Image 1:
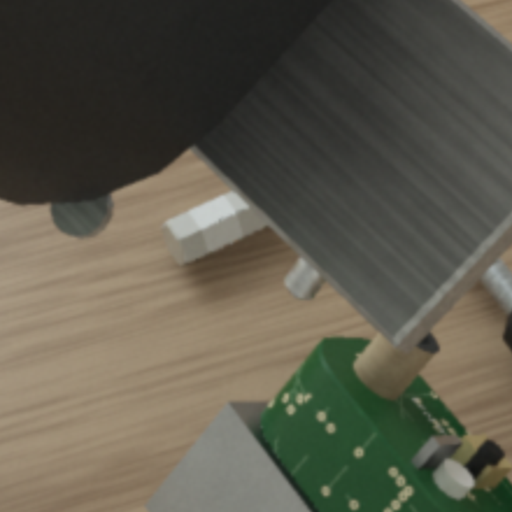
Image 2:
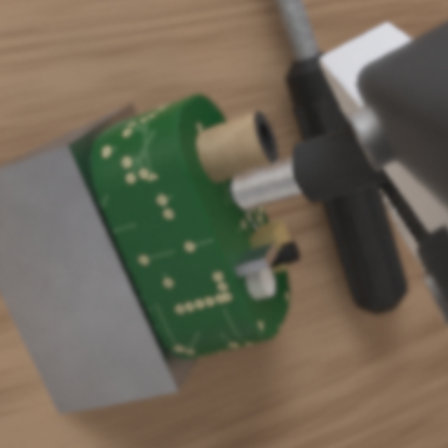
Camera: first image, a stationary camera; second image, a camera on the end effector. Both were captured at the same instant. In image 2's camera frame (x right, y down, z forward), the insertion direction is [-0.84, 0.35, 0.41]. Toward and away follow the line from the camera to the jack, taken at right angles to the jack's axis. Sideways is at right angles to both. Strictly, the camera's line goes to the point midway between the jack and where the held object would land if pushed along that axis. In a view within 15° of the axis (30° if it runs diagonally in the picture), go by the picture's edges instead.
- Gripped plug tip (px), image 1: [296, 291]
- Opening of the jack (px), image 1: [415, 332]
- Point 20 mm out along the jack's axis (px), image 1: [485, 251]
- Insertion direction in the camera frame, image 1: [-0.56, 0.72, 0.41]
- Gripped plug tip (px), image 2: [237, 193]
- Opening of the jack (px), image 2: [266, 137]
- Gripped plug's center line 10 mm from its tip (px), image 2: [299, 174]
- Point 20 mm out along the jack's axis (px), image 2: [364, 102]
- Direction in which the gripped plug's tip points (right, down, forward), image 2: [-0.80, 0.32, 0.50]
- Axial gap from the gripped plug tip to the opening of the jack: 6 mm
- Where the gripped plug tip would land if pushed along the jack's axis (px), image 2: [198, 205]
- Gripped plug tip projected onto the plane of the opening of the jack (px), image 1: [273, 321]
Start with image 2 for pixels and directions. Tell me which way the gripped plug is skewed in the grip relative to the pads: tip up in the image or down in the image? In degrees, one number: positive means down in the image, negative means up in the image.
0
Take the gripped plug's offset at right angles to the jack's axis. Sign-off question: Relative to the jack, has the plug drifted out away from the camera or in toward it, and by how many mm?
In toward the camera, 40 mm
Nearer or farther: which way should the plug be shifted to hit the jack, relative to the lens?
Farther
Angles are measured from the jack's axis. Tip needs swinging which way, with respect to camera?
Toward the camera.
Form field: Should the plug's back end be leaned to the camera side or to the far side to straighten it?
The back end should be leaned 5° to the far side.
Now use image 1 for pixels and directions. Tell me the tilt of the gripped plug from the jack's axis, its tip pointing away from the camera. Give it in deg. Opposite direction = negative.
5
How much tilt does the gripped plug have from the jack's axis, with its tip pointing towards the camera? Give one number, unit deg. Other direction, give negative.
-5
